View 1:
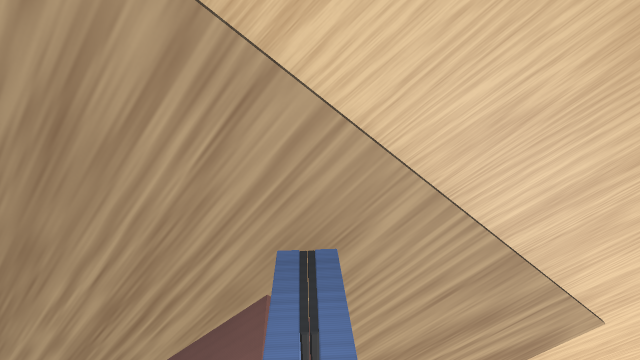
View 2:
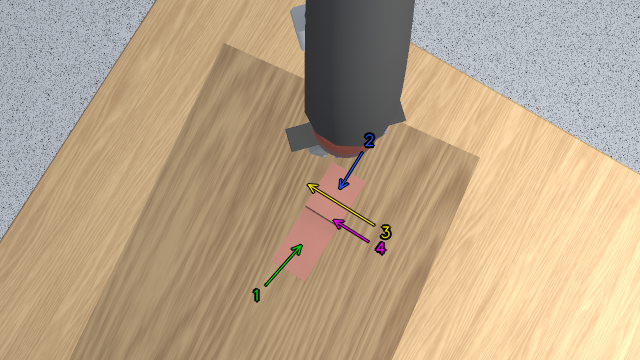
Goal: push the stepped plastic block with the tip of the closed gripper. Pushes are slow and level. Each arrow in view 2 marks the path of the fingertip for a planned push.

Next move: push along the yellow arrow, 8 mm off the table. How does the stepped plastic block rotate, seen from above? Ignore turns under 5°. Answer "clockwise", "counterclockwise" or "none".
counterclockwise
